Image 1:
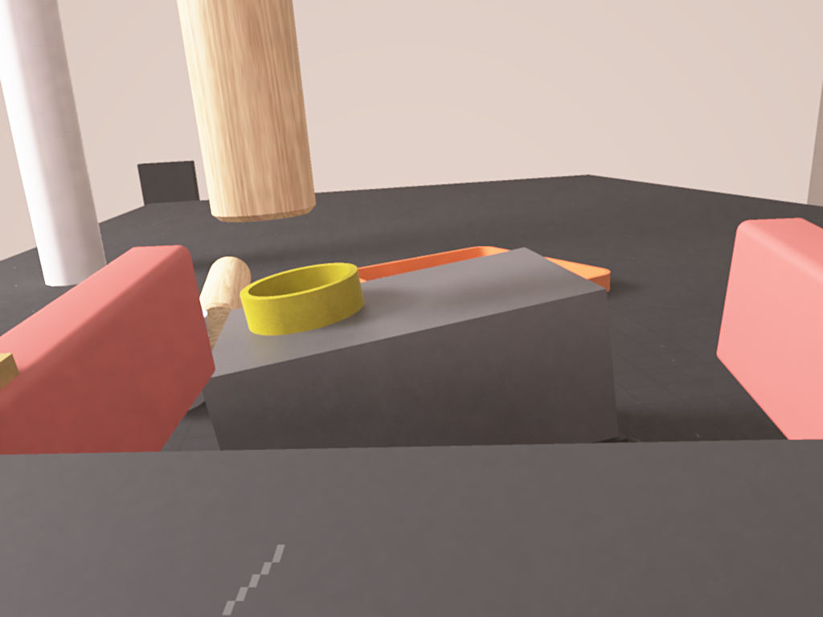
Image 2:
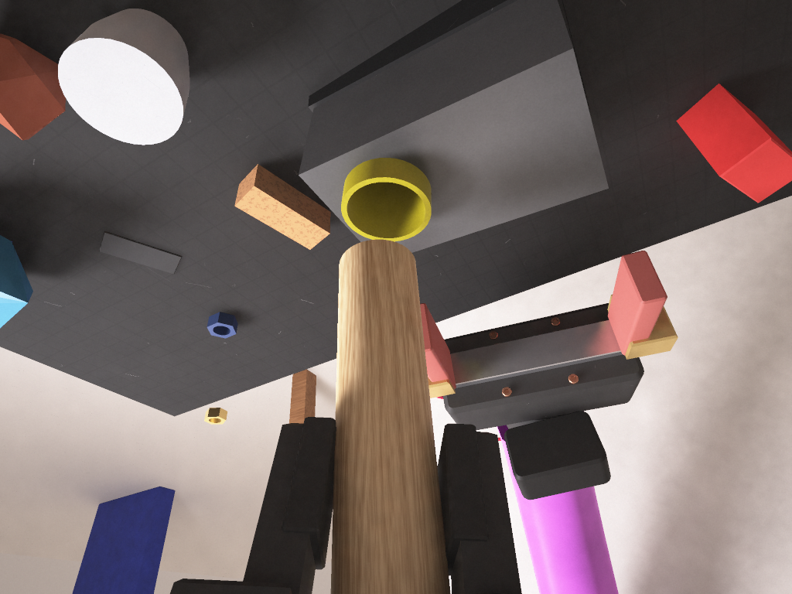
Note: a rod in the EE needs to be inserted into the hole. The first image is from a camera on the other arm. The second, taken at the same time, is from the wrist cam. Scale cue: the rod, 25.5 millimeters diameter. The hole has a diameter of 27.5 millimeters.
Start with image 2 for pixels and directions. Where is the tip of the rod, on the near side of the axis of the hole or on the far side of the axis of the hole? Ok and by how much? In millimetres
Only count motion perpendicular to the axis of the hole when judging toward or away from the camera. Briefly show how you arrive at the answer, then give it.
Image 2: tip at (377, 262), hole at (386, 212)
Image 1: tip at (265, 215), hole at (299, 279)
Let g be the gap along the axis, d the offset away from image 2's camera, and s the offset to the right in image 2
s ≈ -1.7 mm
In image 2 it looks 16.9 mm out along the axis: 0.72 g + 0.7 d = 16.9
In image 1 it looks 17.8 mm out along the axis: 0.98 g - 0.17 d - 0.13 s = 17.8
Solving: g = 18.8 mm, d = 4.8 mm
So: 4.8 mm to the far side
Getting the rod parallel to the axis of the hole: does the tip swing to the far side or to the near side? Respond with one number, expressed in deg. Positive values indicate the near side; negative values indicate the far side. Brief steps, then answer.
Tip at (377, 262)
50 mm back along its center line: (383, 401)
If it were straight, that would be at (366, 405)
The difference has a component of 4.2 px to the near side
At about 1.36 px/mm, that's 4.2 / 1.36 = 3.1 mm
Its rear end leans asin(3.1 / 50) = 4° that way, so its tip points to the far side
So: 4
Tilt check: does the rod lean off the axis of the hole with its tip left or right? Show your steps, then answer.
Tip at (377, 262)
50 mm back along its center line: (383, 401)
If it were straight, that would be at (366, 405)
The difference has a component of 16.1 px right
At about 3.66 px/mm, that's 16.1 / 3.66 = 4.4 mm
Its rear end leans asin(4.4 / 50) = 5° that way, so its tip points left
So: left
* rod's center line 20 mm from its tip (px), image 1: (254, 132)
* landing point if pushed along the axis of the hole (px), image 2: (380, 221)
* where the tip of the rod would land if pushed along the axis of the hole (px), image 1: (283, 285)
